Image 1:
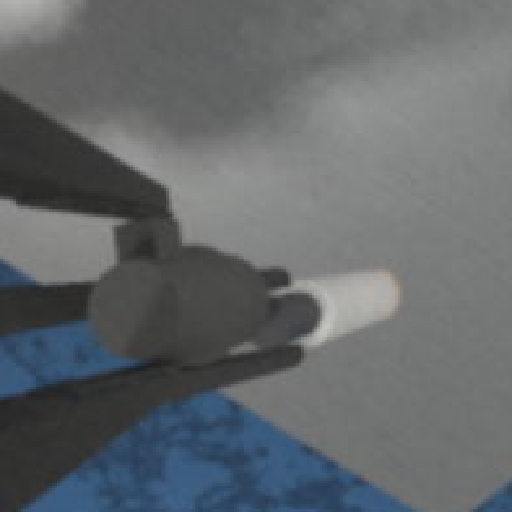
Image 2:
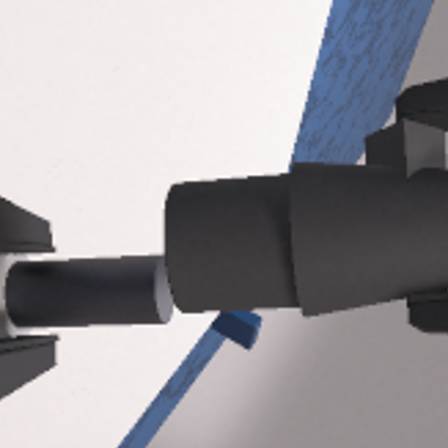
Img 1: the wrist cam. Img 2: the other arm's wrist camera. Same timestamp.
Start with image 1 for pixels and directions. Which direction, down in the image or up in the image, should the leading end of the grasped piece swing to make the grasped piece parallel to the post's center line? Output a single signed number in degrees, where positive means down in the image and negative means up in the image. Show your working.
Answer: Leading end at (224,301)
30 mm back along its center line: (163,307)
If it were straight, that would be at (156,312)
The difference has a component of 3.4 px up in the image
At about 6.2 px/mm, that's 3.4 / 6.2 = 0.5 mm
Its rear end leans asin(0.5 / 30) = 1° that way, so its leading end points down in the image
Final answer: -1
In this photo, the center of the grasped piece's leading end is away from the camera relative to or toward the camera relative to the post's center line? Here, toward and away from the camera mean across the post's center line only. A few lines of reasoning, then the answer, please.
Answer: Image 1: leading end at (224,301), post at (265,323)
Image 2: leading end at (178,248), post at (165,288)
Let g be the gap along the axis, d the offset away from image 1's camera, and s the offset downward in image 1
s ≈ -5.7 mm
In image 1 it looks 6.7 mm out along the axis: 0.33 g + 0.94 d + 0.05 s = 6.7
In image 2 it looks 2.2 mm out along the axis: 0.96 g - 0.28 d + 0.01 s = 2.2
Solving: g = 4.1 mm, d = 6.0 mm
Final answer: Away
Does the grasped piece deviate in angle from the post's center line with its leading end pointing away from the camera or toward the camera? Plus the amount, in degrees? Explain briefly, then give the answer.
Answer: If it were straight, the grasped piece would be seen about 22° from end-on
It's seen about 19° from end-on
Its rear end leans 22 - 19 = 3° toward the camera, so its leading end points away from the camera
Final answer: Away, 3°
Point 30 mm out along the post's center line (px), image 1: (206,338)
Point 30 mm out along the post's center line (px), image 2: (370,280)
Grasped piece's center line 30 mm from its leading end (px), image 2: (396,233)
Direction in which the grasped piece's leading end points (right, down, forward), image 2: [-0.98, 0.06, 0.21]
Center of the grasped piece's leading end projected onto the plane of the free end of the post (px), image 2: (151,250)
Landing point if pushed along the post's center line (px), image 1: (231,300)
